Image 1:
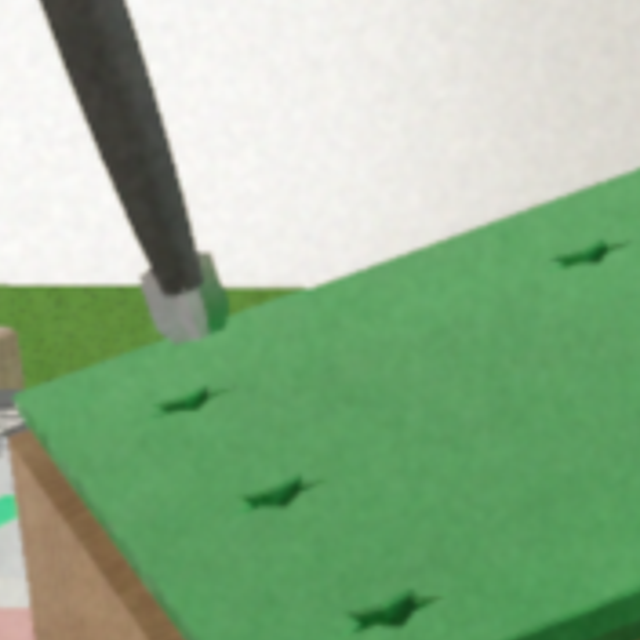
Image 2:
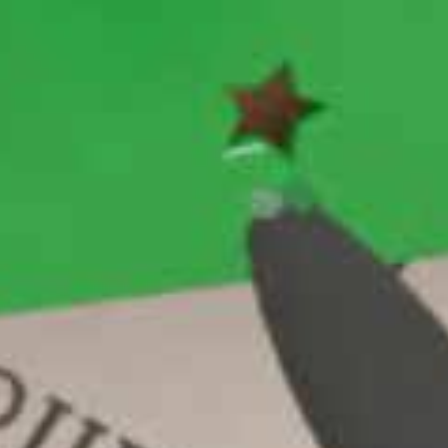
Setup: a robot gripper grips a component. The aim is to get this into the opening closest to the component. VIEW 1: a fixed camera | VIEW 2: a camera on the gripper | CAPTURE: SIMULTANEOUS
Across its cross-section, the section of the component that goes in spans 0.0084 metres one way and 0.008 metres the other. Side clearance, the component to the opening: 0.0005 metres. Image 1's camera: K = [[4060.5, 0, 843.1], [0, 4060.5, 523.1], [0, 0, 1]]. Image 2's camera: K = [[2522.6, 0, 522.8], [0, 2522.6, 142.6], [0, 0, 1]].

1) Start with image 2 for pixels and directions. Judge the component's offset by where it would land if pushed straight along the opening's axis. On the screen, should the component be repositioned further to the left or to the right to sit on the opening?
It should be repositioned further to the right.
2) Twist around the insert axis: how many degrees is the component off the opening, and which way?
8°, clockwise
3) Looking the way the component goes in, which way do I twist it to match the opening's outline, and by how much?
Counterclockwise, 8°
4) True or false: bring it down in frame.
False
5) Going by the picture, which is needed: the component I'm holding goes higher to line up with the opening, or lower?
higher
